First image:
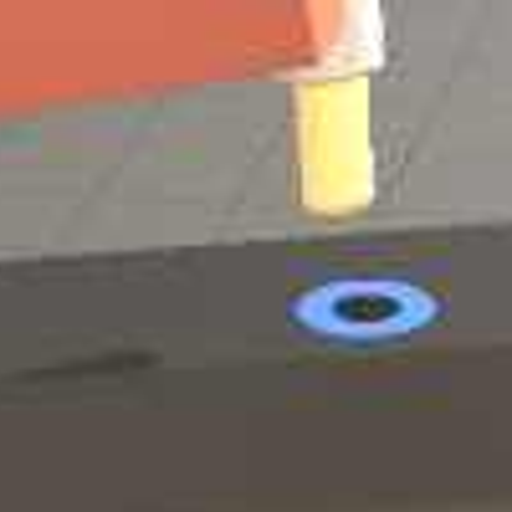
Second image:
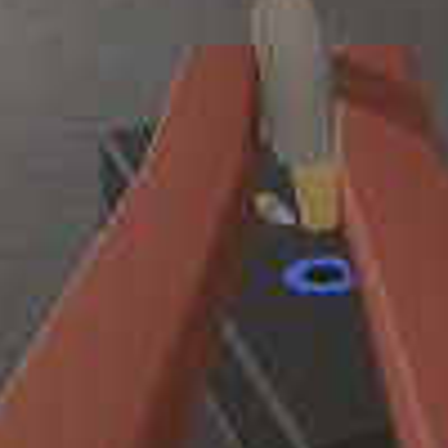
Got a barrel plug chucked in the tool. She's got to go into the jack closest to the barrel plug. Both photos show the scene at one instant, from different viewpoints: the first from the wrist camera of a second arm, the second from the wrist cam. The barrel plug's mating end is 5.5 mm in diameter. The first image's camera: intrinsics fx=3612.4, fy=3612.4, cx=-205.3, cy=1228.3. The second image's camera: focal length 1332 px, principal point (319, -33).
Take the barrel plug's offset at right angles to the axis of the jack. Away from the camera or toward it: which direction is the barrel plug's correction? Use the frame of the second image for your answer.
Away from the camera.

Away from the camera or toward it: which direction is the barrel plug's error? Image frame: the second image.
Toward the camera.

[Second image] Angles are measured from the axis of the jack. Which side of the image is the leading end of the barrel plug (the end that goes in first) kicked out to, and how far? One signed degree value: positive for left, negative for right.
-9°

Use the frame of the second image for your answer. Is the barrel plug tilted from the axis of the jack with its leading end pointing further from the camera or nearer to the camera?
further
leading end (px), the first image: (339, 210)
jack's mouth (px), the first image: (365, 308)
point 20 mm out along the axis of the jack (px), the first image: (371, 64)
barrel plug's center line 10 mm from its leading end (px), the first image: (329, 81)
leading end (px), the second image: (323, 224)
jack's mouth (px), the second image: (323, 274)
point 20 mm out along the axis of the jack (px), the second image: (320, 133)
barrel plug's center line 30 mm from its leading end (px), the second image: (283, 14)
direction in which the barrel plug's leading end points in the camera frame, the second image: [0.17, 0.93, 0.32]
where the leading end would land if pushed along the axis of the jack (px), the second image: (324, 281)
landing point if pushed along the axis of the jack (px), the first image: (337, 307)
